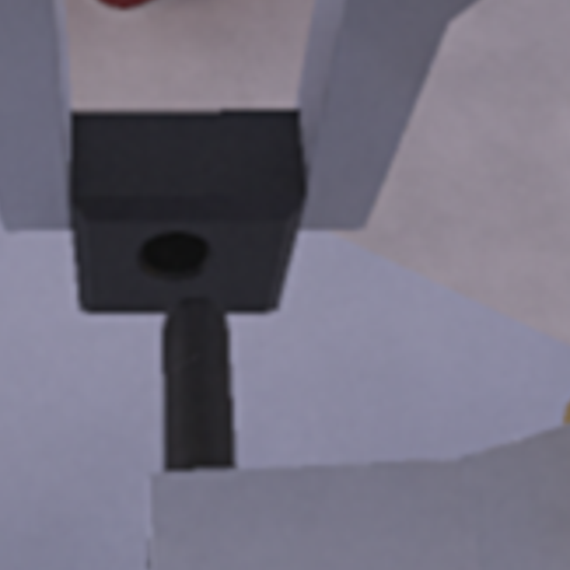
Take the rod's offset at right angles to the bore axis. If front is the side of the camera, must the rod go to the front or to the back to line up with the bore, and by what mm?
To the back, 2.8 mm.
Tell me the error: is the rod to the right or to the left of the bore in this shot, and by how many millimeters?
To the right, 2.3 millimeters
